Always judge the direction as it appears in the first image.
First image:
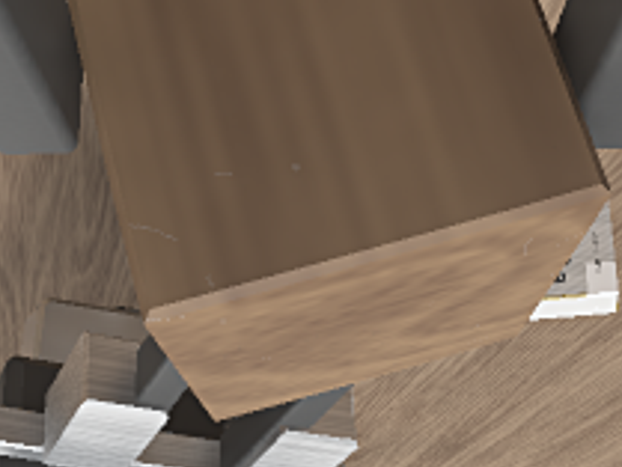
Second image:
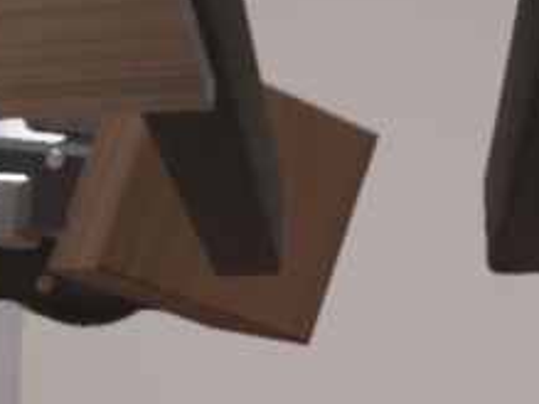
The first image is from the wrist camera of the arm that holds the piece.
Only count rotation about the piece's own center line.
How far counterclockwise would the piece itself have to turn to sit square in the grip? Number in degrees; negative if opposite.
-15

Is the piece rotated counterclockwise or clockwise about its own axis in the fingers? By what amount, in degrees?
Counterclockwise, 15°
